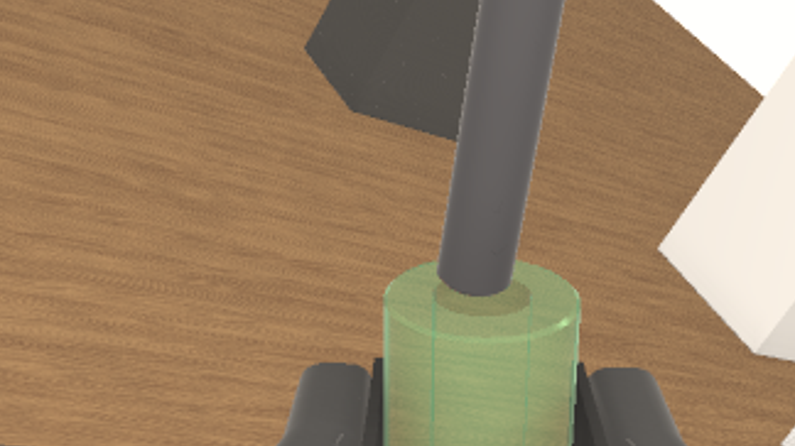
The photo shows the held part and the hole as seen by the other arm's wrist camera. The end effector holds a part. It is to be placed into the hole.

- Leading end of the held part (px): (472, 281)
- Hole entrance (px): (482, 294)
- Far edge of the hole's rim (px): (482, 274)
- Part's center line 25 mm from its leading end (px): (517, 30)
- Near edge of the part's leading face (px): (472, 296)
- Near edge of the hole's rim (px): (481, 316)
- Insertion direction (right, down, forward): [-0.01, 0.92, 0.39]
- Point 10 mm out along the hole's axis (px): (485, 194)
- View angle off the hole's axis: 65°
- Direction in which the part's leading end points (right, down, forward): [-0.14, 0.88, 0.46]
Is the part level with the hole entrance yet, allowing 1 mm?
Yes
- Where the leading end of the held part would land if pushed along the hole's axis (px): (472, 286)
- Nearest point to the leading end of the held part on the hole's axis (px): (482, 289)
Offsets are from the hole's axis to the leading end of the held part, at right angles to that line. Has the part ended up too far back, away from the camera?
Yes
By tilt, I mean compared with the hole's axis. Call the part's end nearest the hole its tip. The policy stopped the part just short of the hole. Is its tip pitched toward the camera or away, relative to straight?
Its tip is pitched away from the camera.
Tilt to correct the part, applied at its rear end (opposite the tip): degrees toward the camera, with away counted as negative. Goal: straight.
-4°
